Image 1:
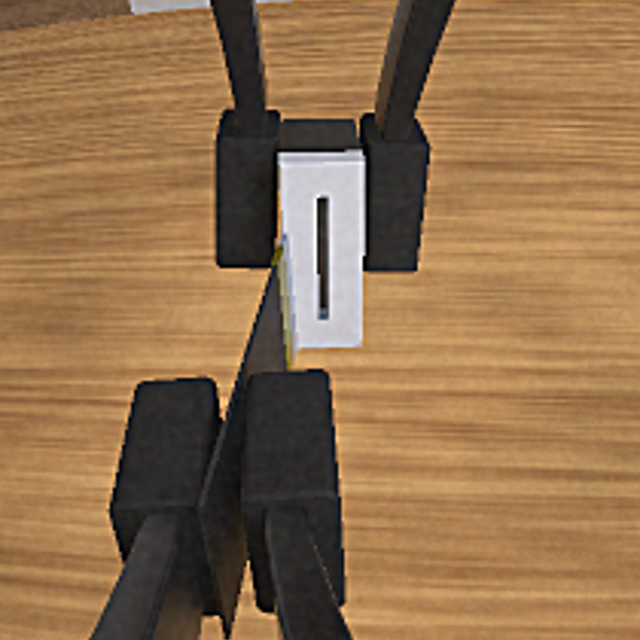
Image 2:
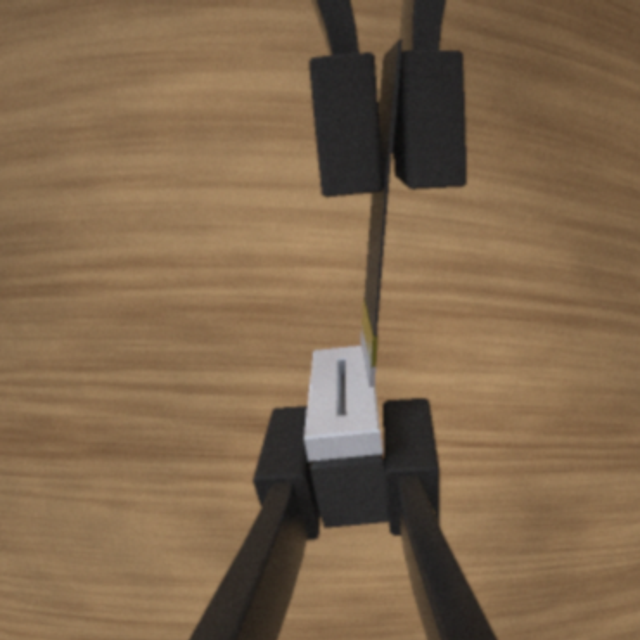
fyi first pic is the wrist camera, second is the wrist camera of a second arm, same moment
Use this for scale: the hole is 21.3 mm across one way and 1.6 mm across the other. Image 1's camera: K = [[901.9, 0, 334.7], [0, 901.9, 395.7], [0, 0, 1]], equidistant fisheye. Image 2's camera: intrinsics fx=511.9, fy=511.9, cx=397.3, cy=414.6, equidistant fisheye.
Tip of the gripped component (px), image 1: (289, 292)
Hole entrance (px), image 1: (322, 261)
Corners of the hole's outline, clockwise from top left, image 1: (317, 198), (327, 197), (327, 320), (318, 320)
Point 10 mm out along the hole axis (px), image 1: (325, 291)
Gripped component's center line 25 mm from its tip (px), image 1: (264, 386)
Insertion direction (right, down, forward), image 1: [-0.05, -0.57, 0.82]
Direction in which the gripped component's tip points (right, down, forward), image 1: [0.09, -0.60, 0.80]
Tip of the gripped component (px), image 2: (366, 362)
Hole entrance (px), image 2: (341, 384)
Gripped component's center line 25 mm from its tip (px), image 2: (375, 237)
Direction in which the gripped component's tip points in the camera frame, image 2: [-0.09, 0.85, 0.52]
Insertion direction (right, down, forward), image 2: [0.06, 0.83, 0.56]
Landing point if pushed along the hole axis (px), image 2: (367, 370)
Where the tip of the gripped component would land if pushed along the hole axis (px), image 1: (289, 286)
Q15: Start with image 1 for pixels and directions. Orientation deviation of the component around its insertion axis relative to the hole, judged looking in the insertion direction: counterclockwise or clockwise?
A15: counterclockwise
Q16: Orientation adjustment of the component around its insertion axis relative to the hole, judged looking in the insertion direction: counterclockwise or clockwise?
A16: clockwise
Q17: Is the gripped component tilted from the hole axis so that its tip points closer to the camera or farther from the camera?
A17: Closer
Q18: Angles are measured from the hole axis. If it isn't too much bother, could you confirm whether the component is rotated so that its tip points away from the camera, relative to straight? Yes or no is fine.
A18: No
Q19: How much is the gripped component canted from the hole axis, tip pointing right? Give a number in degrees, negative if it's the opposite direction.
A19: 8
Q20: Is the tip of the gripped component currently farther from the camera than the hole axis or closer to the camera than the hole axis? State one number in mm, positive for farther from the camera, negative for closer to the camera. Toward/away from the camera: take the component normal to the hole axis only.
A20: 4.2
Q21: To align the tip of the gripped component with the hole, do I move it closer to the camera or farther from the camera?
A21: Closer
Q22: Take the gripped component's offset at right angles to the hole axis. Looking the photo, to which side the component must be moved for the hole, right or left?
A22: Right
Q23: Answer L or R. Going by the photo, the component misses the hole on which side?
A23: L
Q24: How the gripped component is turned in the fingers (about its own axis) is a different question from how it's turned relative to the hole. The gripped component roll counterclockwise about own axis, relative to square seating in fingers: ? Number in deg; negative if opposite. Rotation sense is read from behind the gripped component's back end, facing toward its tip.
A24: 0
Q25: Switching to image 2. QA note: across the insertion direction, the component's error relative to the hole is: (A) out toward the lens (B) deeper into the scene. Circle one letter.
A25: B
